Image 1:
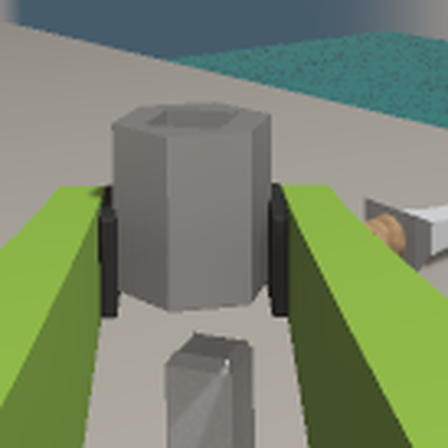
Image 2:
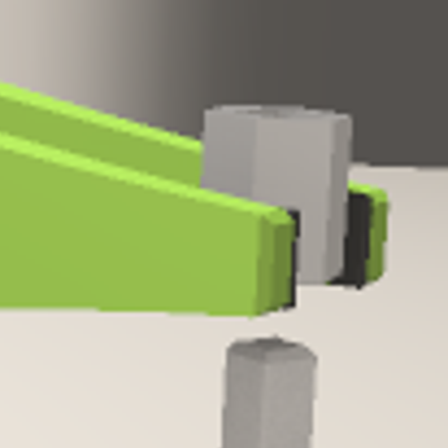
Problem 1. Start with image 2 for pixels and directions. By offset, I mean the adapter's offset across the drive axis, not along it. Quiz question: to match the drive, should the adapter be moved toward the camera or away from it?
Toward it
